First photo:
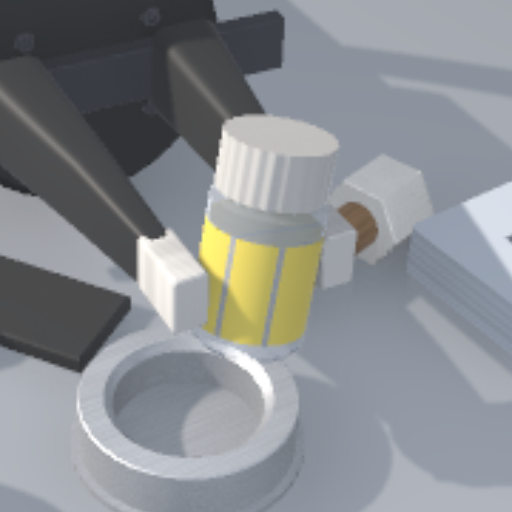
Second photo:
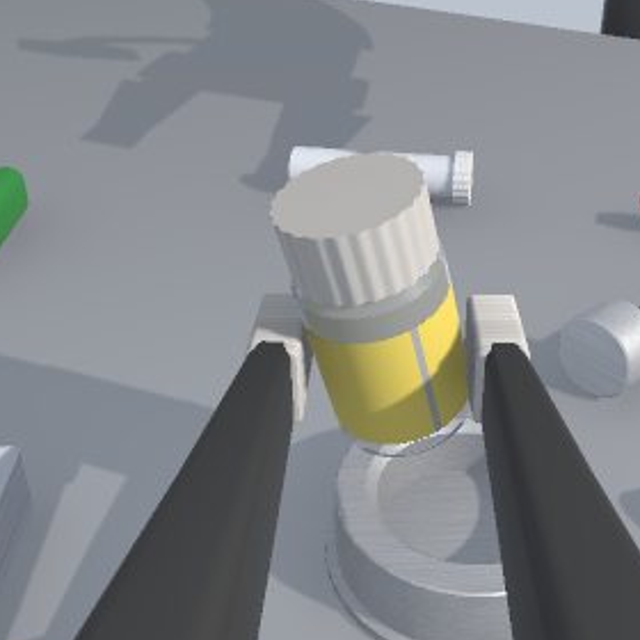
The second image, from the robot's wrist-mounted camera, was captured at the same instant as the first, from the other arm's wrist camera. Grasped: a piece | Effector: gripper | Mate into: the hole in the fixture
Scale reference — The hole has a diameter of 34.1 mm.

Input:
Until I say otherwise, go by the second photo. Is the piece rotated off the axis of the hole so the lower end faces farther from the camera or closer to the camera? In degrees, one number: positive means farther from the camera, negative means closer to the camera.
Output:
11

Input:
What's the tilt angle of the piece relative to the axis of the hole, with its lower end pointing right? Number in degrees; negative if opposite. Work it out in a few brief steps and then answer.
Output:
Lower end at (407, 408)
30 mm back along its center line: (371, 280)
If it were straight, that would be at (410, 260)
The difference has a component of 36.6 px left
At about 6.1 px/mm, that's 36.6 / 6.1 = 6.0 mm
Its upper end leans asin(6.0 / 30) = 12° that way, so its lower end points right
Final answer: 12

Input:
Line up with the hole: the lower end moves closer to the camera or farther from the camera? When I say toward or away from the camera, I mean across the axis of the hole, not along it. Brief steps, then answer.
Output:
The second photo: lower end at (407, 408), hole at (467, 483)
The first photo: lower end at (244, 339), hole at (188, 395)
Let g be the gap along the axis, d the offset away from the second photo's camera, and s the offset to the right in the second photo
s ≈ -11.8 mm
In the second photo it looks 11.8 mm out along the axis: 0.74 g + 0.67 d + 0.03 s = 11.8
In the first photo it looks 12.5 mm out along the axis: 0.72 g - 0.64 d - 0.26 s = 12.5
Solving: g = 14.7 mm, d = 1.9 mm
Final answer: Closer
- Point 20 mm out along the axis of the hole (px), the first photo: (190, 327)
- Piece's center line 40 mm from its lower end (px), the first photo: (275, 166)
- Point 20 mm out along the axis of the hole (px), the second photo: (473, 394)
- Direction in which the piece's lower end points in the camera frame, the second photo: [0.19, 0.82, 0.55]
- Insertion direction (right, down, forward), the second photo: [-0.02, 0.91, 0.41]
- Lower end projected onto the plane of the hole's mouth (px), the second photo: (405, 472)
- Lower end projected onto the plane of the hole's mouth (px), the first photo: (240, 388)
